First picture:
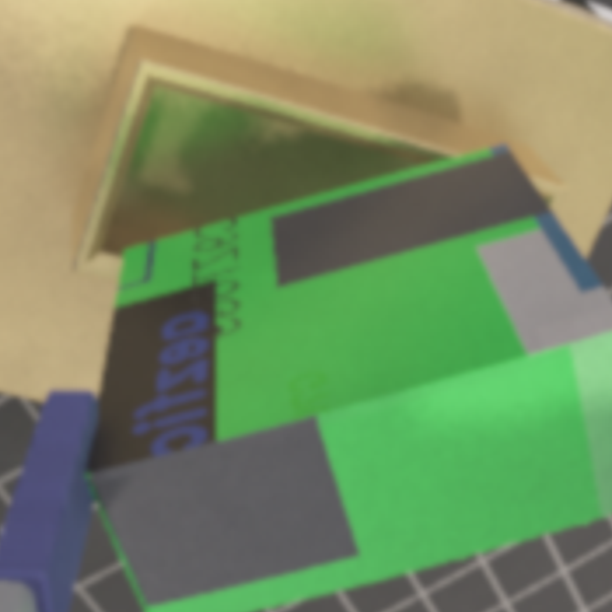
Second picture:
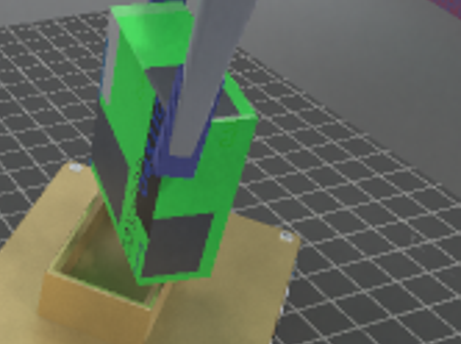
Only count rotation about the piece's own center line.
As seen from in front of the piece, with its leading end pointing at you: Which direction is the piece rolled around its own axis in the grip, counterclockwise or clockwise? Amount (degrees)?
Clockwise, 15°
